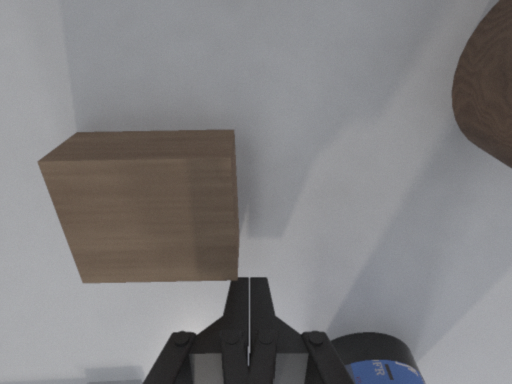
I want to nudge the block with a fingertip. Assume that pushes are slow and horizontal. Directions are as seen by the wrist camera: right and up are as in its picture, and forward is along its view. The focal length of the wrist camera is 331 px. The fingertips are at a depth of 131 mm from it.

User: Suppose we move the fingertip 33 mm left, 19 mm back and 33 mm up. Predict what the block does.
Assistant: It slides along with almost no turn.
